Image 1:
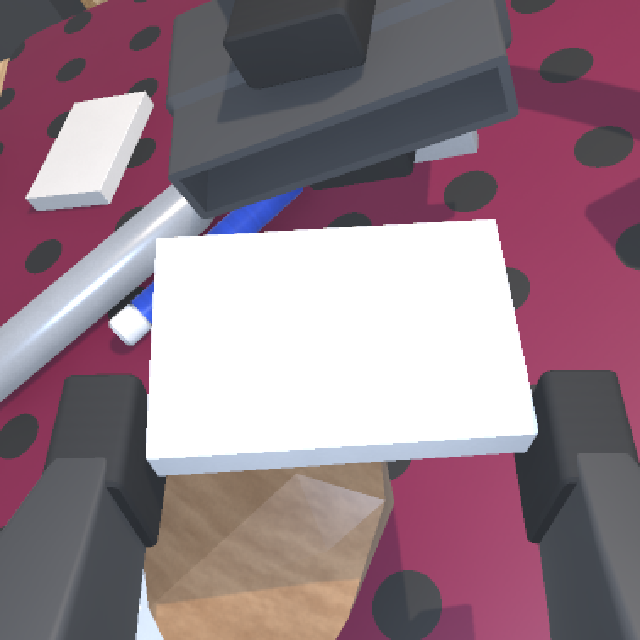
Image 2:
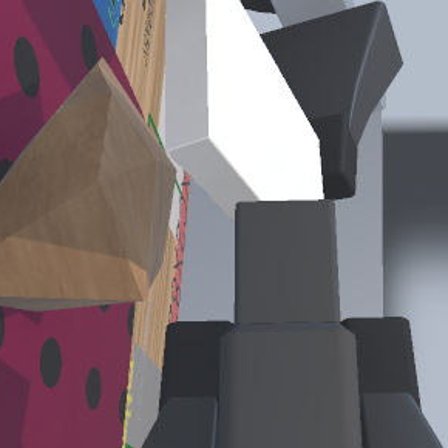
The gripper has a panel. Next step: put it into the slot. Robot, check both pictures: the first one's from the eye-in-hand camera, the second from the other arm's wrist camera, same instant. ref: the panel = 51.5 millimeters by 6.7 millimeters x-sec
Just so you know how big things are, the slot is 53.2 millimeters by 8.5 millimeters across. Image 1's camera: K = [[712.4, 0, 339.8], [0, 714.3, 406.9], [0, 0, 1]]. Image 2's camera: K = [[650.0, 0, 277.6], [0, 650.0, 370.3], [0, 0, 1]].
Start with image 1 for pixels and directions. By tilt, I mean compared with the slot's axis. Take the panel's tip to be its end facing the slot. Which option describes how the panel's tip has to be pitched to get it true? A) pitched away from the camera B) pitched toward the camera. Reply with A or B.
A

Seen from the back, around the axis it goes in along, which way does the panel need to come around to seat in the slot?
Counterclockwise

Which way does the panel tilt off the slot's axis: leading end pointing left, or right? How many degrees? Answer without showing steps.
1° left

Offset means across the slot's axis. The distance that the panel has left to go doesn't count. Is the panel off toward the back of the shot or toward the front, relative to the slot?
Toward the back

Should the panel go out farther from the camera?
No

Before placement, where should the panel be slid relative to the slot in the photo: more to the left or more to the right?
It should be slid more to the right.

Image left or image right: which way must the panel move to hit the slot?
Image right

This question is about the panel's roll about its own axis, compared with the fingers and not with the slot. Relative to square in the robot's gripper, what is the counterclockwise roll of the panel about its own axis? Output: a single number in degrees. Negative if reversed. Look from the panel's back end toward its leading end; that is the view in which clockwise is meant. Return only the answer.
0
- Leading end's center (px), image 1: (327, 241)
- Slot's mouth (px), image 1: (336, 147)
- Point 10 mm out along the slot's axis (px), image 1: (339, 194)
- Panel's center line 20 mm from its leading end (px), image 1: (335, 353)
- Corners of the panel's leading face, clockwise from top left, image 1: (156, 237), (495, 218), (487, 246), (166, 264)
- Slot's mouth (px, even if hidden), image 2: (287, 303)
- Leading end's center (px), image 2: (264, 231)
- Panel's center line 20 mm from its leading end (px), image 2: (259, 133)
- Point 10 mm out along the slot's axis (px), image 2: (285, 247)
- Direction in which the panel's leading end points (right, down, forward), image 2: [0.05, 0.95, -0.31]
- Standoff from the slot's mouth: 15.2 mm
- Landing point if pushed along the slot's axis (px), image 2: (265, 313)
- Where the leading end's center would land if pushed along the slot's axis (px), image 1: (324, 169)
